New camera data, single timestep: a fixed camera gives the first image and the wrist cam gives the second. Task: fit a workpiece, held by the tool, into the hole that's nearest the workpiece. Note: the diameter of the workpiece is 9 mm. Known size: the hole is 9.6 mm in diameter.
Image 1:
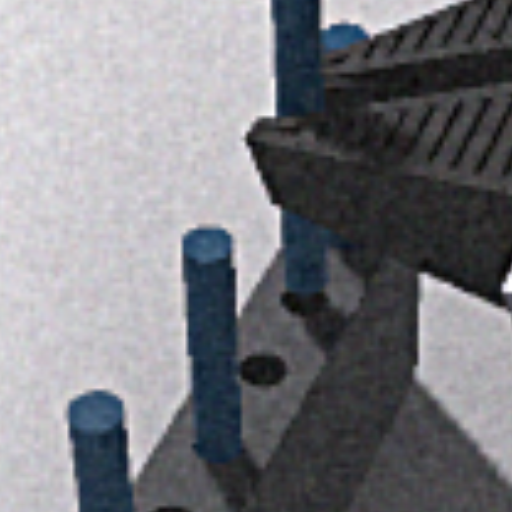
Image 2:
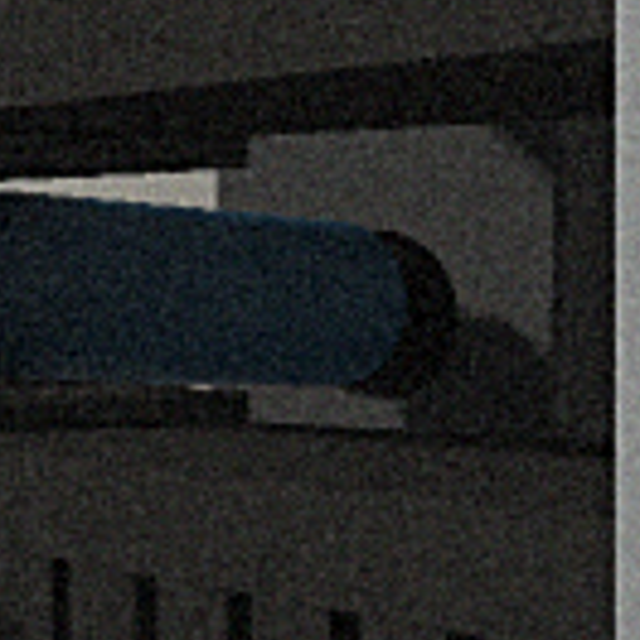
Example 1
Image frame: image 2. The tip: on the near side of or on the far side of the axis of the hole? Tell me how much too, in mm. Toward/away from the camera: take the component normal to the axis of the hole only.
0.0 mm
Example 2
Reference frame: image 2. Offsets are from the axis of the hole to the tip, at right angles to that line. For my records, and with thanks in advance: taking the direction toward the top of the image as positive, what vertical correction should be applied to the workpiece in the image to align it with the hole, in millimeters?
-0.7 mm
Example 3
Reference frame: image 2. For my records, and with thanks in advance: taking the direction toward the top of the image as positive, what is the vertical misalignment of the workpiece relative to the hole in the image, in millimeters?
+0.7 mm
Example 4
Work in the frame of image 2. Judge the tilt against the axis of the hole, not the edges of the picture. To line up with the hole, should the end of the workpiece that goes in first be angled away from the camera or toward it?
away
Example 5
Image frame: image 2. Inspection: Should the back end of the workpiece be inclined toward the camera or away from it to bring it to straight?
The back end should be inclined 2° toward the camera.
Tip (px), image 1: (306, 279)
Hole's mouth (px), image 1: (304, 299)
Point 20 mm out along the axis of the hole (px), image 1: (304, 225)
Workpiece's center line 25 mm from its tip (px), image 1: (302, 182)
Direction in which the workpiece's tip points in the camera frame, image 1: [0.00, 0.75, 0.66]
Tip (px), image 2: (332, 303)
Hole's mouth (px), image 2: (378, 315)
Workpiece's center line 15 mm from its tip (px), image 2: (170, 294)
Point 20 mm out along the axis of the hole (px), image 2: (176, 315)
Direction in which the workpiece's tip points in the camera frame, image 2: [0.69, 0.04, 0.72]
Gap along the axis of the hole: 5.0 mm
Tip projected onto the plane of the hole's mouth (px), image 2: (379, 304)
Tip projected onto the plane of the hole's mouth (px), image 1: (306, 297)
